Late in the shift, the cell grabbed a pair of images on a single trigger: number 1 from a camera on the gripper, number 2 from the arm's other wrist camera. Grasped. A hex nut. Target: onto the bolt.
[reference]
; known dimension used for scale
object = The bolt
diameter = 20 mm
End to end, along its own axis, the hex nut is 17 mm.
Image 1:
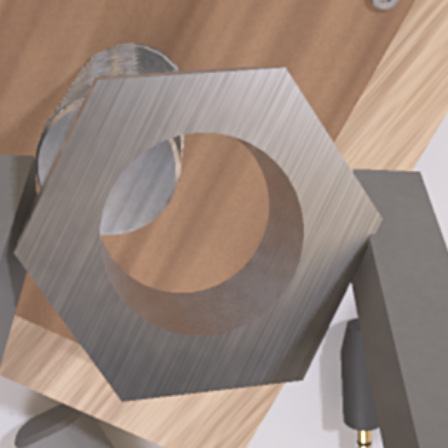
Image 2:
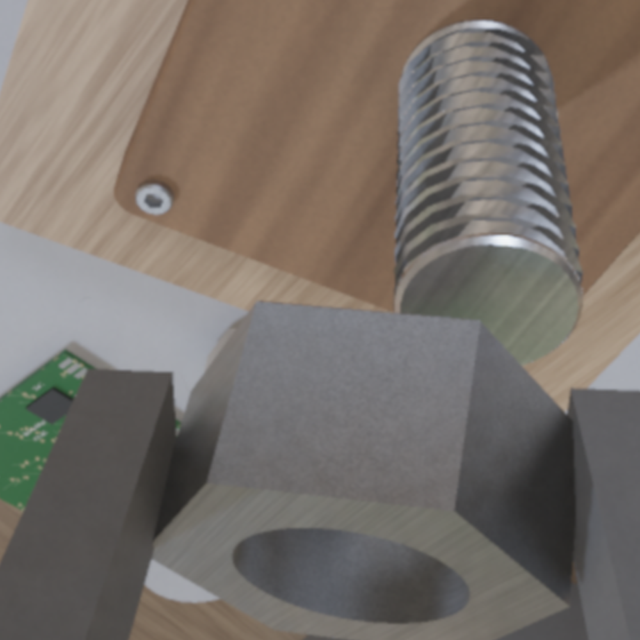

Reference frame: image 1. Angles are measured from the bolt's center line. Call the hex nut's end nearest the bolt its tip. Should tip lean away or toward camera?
toward
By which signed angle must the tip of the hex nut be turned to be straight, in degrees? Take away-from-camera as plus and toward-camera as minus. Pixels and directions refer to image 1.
-12°
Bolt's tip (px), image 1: (107,168)
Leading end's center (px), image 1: (184,207)
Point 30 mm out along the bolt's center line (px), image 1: (75,260)
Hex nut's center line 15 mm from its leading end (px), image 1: (200,231)
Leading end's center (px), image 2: (382,407)
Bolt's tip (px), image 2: (488,311)
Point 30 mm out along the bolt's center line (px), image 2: (503,563)
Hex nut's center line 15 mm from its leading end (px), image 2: (354,557)
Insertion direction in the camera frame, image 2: [0.01, -0.72, 0.69]
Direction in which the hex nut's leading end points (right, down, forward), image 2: [0.15, -0.83, 0.54]
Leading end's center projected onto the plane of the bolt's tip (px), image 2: (385,306)
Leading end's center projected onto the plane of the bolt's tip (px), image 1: (186,172)
